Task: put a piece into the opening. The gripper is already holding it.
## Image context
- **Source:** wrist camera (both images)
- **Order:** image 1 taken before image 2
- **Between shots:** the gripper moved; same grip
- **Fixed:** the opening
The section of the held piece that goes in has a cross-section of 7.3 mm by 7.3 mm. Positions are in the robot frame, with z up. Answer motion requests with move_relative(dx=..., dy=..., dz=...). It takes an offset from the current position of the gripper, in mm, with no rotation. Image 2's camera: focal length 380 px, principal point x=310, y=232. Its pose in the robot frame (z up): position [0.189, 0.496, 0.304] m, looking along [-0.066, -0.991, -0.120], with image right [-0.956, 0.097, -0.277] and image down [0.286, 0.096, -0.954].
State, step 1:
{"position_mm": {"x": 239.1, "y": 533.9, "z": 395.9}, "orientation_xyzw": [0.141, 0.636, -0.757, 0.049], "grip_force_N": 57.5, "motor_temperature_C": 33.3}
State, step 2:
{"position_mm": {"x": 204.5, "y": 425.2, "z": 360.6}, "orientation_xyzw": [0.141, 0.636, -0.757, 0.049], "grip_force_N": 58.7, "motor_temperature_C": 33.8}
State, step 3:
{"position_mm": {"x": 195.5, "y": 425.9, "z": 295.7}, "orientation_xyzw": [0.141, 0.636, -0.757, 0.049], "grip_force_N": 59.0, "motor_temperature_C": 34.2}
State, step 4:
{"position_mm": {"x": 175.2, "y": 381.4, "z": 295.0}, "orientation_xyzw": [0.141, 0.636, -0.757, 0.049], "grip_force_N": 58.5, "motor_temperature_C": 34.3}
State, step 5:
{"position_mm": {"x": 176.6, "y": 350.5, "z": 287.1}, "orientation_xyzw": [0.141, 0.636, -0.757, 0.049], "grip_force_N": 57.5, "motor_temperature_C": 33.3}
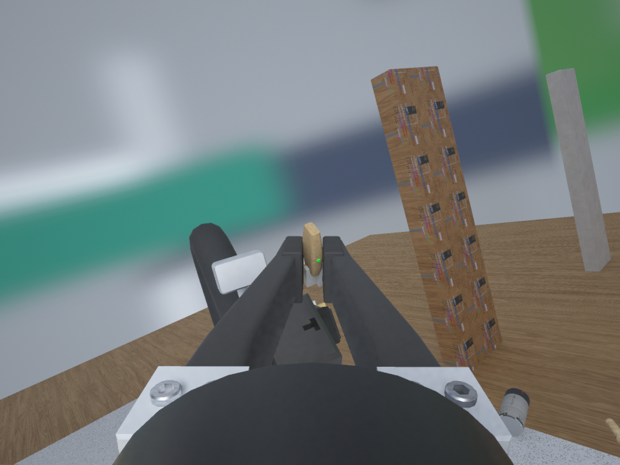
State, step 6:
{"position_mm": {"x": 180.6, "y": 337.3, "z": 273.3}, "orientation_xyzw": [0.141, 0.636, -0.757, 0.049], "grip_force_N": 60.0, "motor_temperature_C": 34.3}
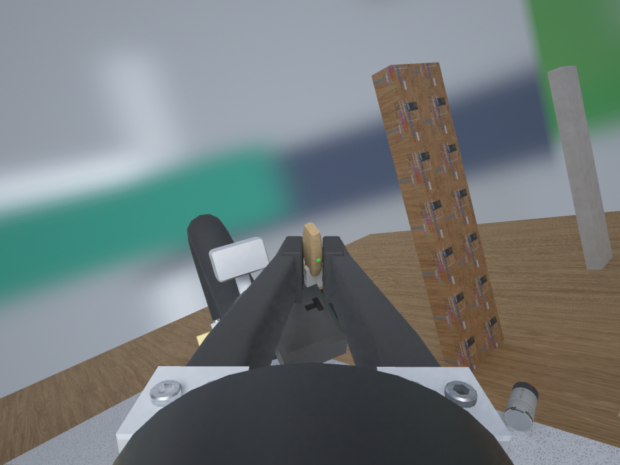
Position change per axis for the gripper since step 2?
{"x": -23.9, "y": -87.9, "z": -87.3}
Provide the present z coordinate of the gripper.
273.3
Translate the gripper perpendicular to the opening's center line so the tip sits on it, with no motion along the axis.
move_relative(dx=-0.1, dy=0.0, dz=-0.1)
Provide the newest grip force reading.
60.0 N
